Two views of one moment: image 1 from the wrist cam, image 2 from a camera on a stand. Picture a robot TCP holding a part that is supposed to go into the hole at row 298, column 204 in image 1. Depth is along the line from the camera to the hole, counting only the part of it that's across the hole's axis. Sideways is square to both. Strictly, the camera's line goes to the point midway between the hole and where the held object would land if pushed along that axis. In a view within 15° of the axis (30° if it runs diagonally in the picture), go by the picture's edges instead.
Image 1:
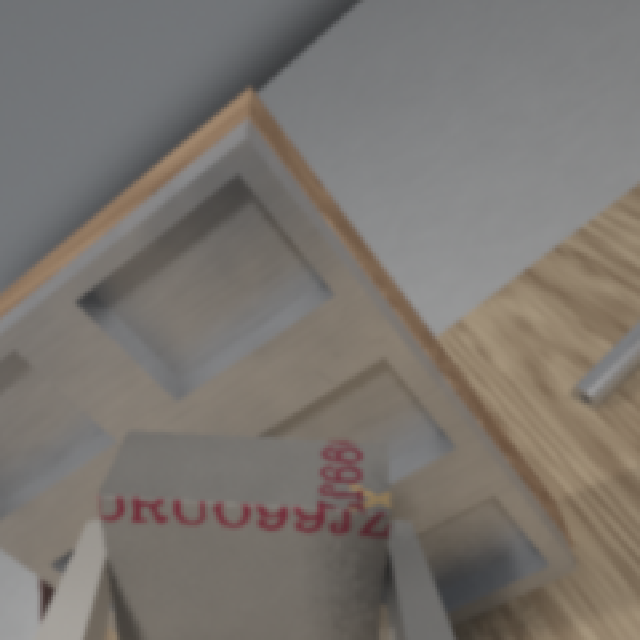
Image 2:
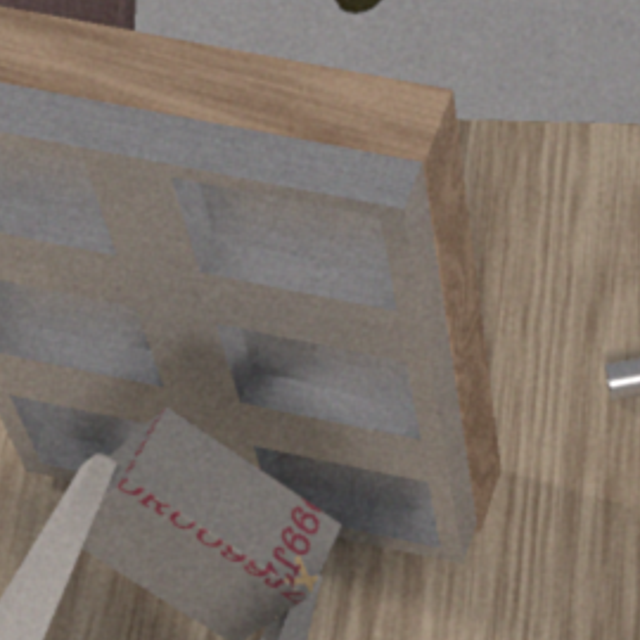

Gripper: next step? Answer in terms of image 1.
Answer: Swing the part's rear end 6° right and 5° away from the camera, pivoting on its leading end. Turn it 38° counterclockwise, as seen from its rear end. Shift the part 15.3 mm left and 15.2 mm toward the camera. Then push it straight in.
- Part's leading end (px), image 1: (257, 510)
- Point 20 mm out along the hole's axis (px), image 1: (198, 340)
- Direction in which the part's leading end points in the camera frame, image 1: [0.09, -0.54, 0.84]
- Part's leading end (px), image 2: (219, 493)
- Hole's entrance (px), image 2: (286, 245)
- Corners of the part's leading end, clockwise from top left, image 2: (99, 464), (166, 406), (341, 523), (268, 574)
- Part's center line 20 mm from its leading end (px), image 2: (186, 559)
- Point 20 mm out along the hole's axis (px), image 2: (258, 310)
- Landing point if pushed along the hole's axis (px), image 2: (302, 298)
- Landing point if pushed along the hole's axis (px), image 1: (260, 356)
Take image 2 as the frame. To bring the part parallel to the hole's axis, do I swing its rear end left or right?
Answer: Right
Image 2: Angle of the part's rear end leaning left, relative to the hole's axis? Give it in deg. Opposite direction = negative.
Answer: 3
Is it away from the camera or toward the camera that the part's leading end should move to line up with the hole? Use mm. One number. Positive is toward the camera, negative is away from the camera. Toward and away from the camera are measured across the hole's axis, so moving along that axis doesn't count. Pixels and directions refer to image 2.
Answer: 19.8
